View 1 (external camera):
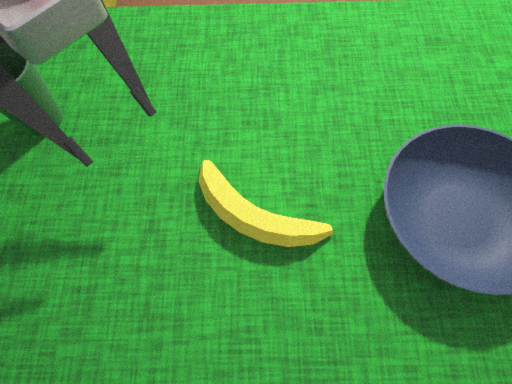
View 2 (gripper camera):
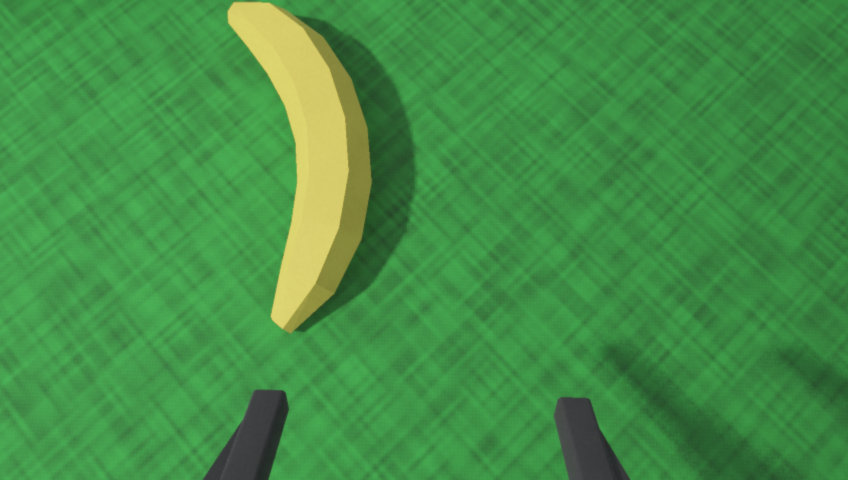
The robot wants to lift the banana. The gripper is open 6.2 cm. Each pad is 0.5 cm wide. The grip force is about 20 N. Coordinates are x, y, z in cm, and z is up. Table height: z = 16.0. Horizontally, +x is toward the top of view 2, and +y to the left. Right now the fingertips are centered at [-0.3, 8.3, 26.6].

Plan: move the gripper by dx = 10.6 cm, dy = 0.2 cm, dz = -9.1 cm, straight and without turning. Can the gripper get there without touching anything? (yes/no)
no
